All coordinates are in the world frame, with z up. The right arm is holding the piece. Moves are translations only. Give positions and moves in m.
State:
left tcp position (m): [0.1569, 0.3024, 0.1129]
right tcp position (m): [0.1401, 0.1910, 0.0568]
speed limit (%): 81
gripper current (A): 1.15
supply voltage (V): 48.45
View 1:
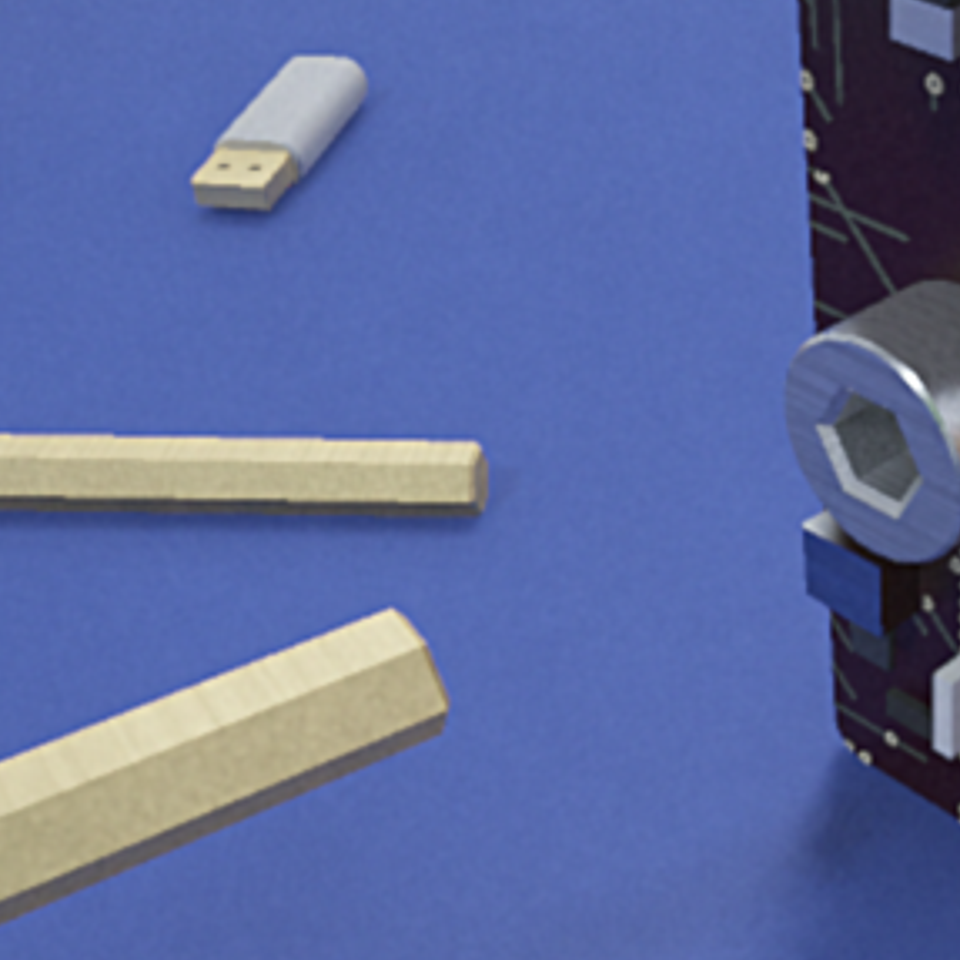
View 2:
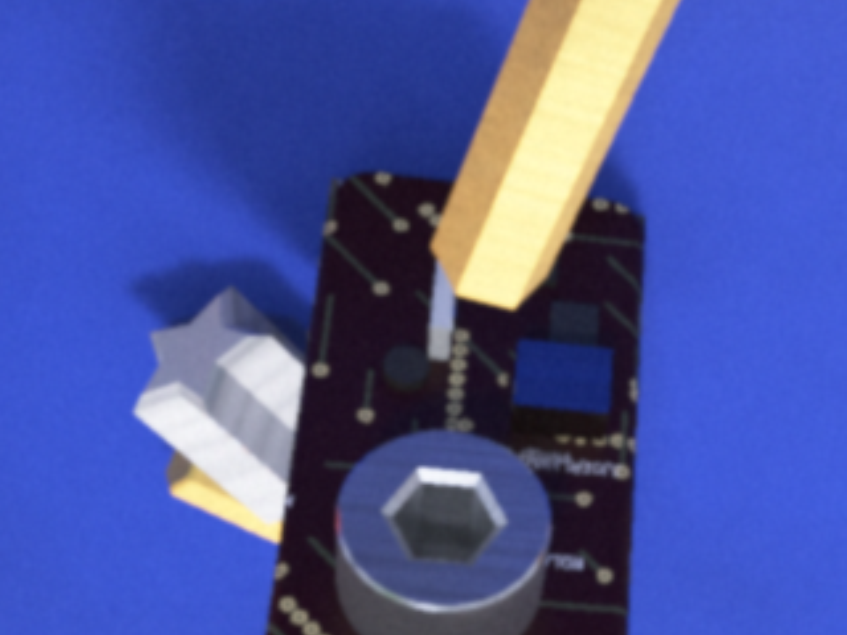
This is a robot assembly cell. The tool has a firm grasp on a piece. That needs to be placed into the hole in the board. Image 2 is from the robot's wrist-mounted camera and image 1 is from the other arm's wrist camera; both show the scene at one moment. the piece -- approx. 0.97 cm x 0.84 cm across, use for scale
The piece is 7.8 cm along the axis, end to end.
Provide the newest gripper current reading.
1.15 A

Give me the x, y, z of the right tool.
[0.1401, 0.1910, 0.0568]
